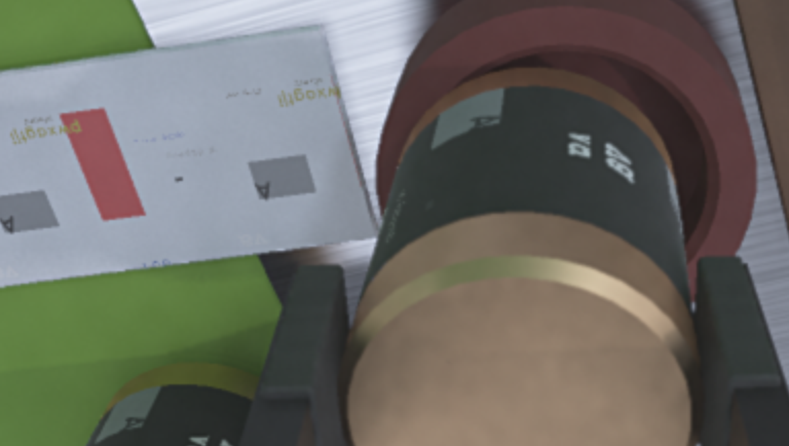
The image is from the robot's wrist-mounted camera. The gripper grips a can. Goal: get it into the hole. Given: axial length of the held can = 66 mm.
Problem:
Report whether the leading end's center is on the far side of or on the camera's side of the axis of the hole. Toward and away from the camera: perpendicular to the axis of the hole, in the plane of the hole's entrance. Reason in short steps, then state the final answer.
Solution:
Leading end at [535, 192], hole at [565, 189]
Gap along the axis ≈ 0.2 mm
Pushed straight in, it lands at [535, 192]
Its miss has a component of 3.8 px away from the camera
Scale that way ≈ 4.77 px/mm
Offset = 3.8 / 4.77 = 0.8 mm
Final answer: Far side
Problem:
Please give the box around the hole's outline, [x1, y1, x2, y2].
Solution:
[422, 55, 708, 308]
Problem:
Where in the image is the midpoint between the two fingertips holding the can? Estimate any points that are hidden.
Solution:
[522, 332]
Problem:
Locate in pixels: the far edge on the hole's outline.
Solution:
[559, 308]
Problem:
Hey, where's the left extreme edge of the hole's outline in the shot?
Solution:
[422, 182]
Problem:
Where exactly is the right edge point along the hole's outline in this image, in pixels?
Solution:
[708, 197]
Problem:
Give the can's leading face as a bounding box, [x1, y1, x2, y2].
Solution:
[408, 74, 662, 298]
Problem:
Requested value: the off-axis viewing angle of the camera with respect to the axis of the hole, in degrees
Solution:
28°
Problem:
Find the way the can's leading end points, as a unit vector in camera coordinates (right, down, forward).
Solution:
[0.01, -0.52, 0.85]
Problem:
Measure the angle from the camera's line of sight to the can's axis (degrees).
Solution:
28°
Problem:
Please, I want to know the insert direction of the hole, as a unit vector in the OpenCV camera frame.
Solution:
[0.01, -0.52, 0.85]
